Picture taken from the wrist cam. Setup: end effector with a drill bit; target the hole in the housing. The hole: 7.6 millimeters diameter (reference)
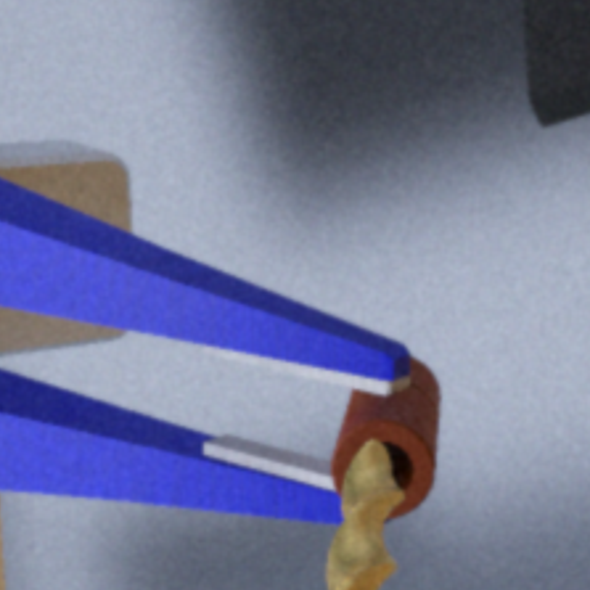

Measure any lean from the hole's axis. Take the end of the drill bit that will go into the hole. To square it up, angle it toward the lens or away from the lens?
Away from the lens
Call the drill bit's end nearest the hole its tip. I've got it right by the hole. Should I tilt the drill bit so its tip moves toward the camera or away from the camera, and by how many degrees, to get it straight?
Tip away from the camera, 4°
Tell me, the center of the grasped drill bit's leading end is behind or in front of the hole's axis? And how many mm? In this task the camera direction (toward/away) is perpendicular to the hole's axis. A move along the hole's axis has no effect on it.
in front, 4.6 mm
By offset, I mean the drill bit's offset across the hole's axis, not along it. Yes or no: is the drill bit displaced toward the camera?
Yes
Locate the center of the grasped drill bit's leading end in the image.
(377, 467)
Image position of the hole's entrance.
(382, 471)
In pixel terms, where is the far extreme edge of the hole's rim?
(377, 499)
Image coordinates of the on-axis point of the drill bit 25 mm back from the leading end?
(362, 566)
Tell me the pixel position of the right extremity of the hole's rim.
(413, 476)
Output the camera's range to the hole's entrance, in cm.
17.6 cm
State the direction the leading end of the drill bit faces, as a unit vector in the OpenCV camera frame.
[0.07, -0.44, 0.89]
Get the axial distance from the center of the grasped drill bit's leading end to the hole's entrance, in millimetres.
13.0 mm
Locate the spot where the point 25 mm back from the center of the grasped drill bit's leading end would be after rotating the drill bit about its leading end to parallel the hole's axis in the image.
(361, 549)
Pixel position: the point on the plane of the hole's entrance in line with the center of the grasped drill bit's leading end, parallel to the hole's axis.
(384, 434)
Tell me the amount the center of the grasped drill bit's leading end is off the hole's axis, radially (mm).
4.7 mm
